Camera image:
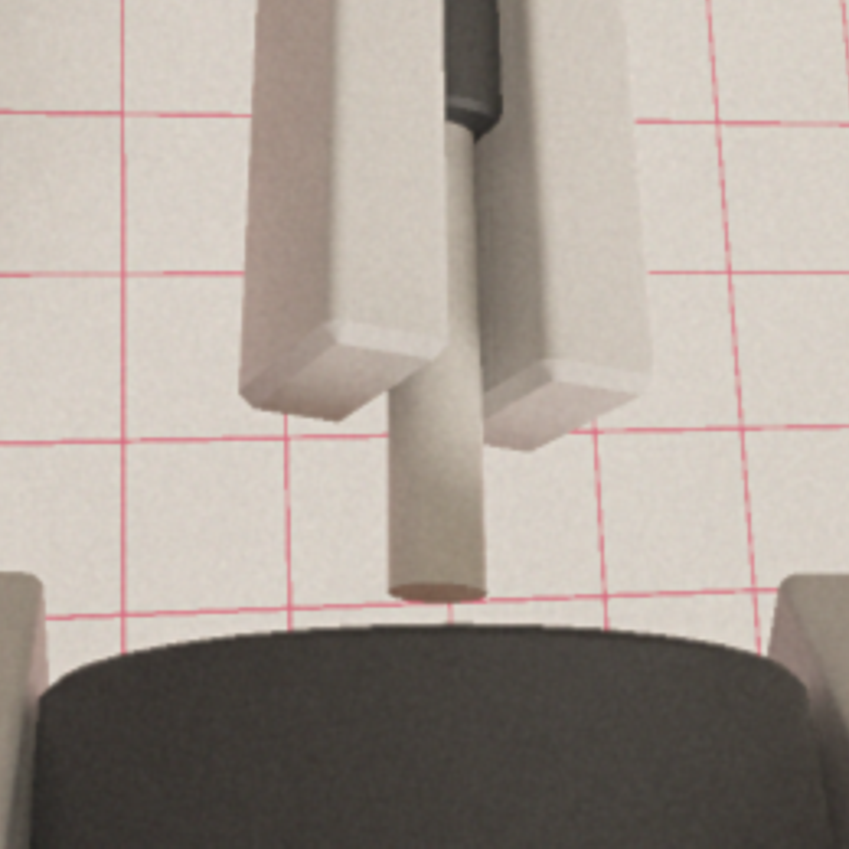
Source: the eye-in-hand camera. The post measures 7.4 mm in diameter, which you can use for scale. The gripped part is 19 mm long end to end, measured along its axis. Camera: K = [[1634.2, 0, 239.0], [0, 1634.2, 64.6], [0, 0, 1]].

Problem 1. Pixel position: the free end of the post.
(436, 593)

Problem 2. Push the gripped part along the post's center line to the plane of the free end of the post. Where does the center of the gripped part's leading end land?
(413, 596)

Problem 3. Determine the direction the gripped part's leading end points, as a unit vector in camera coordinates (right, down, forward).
[0.00, -0.87, 0.50]

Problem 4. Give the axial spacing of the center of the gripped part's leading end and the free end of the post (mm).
7.0 mm

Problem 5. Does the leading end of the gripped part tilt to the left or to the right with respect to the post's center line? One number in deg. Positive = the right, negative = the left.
-3

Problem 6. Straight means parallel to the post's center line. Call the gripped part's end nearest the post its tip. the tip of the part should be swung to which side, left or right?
right

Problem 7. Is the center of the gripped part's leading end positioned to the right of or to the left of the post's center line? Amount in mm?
left, 1.7 mm

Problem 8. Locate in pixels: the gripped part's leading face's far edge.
(417, 748)

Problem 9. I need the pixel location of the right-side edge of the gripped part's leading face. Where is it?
(797, 690)

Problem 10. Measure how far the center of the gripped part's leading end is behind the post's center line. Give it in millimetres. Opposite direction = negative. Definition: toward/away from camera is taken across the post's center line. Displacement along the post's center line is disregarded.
1.2

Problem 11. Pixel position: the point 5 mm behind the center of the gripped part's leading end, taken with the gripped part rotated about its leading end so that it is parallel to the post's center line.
(415, 772)

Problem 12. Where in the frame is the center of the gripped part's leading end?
(414, 696)

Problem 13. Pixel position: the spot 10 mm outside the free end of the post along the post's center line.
(439, 739)

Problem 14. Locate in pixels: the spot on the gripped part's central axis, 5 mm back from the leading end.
(418, 772)

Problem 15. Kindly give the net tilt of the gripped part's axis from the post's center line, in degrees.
3°
